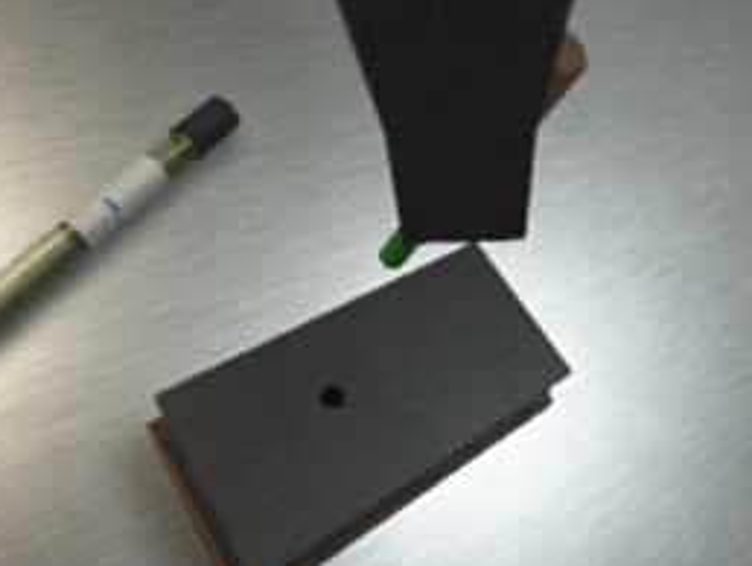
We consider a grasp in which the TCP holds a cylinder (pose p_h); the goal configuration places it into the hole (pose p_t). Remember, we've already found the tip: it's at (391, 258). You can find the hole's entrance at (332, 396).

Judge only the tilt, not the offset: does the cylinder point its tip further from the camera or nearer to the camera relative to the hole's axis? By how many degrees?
Unclear from this view: probably between 16.0° nearer and 19.0° further. A closer look or another angle would help.

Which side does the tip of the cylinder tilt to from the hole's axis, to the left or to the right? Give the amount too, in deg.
Unclear from this view: probably between 25.0° left and 9.0° right. A closer look or another angle would help.

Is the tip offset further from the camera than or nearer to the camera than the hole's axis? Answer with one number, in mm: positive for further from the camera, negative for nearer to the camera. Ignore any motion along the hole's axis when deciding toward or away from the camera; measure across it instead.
+0.5

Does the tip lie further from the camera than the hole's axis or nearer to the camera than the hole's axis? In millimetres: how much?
further, 0.5 mm
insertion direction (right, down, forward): [-0.32, 0.60, 0.74]
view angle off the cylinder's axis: 37.3°
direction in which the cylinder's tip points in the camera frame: [-0.47, 0.56, 0.69]
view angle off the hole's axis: 23.8°
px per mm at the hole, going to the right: 4.8
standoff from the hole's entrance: 55.5 mm
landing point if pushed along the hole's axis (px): (332, 394)
